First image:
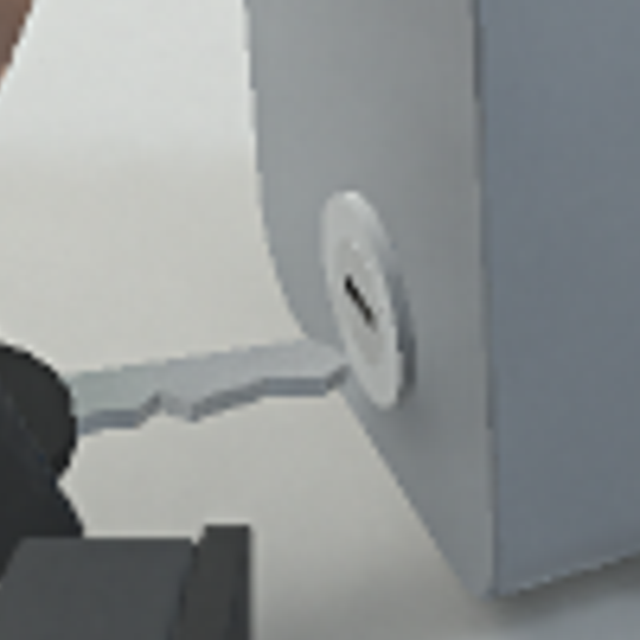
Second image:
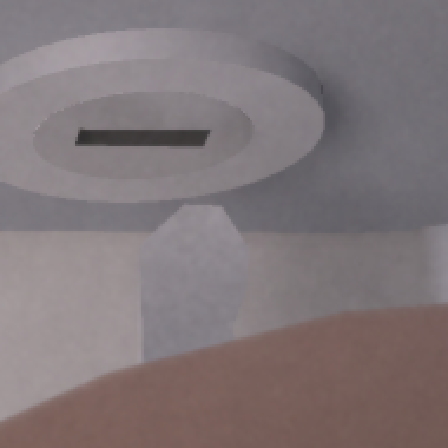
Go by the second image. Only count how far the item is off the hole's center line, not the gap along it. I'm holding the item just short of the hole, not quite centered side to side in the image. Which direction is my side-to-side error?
Rightward.
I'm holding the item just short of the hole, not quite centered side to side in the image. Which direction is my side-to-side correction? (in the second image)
Leftward.
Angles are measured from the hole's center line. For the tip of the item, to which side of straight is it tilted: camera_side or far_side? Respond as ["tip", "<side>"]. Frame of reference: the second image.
["tip", "far_side"]
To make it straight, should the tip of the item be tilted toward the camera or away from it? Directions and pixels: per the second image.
The tip should be tilted 7° toward the camera.
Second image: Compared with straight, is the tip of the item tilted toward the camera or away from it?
The tip is tilted 7° away from the camera.
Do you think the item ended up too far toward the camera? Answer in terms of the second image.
No
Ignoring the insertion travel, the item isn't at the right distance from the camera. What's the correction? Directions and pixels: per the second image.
Bring it closer to the camera.
